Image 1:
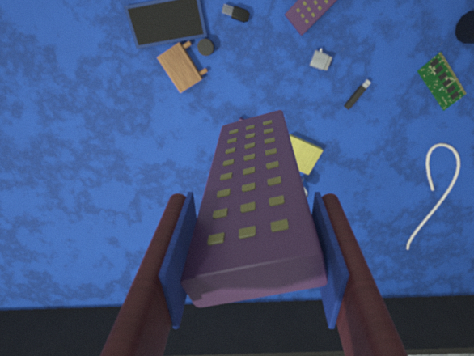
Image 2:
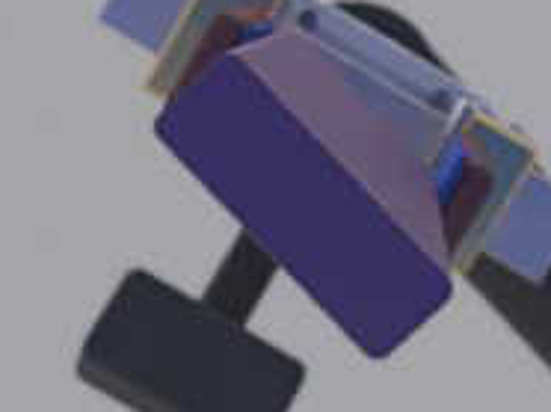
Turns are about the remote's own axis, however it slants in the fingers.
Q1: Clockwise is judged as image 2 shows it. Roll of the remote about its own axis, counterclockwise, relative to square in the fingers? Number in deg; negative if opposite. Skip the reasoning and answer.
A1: -16
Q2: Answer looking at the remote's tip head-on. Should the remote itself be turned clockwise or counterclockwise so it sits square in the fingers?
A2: Counterclockwise
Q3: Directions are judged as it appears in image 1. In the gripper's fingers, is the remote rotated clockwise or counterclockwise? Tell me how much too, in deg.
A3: Counterclockwise, 16°
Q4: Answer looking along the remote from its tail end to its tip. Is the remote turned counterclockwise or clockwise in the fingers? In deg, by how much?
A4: Counterclockwise, 16°
